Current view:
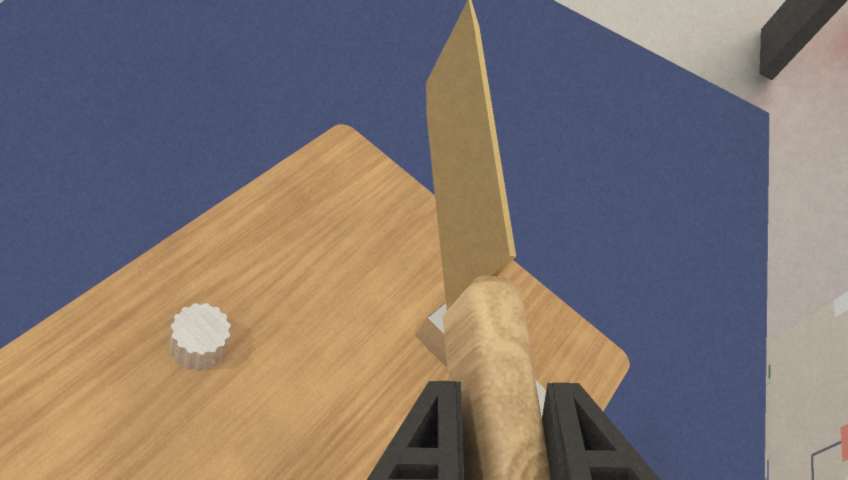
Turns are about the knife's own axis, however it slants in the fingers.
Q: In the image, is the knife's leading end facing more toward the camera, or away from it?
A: Away
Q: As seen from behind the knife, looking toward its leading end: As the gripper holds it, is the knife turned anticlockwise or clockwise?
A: Clockwise
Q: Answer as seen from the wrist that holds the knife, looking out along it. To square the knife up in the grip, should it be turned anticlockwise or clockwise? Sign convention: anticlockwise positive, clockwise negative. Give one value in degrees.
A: +19
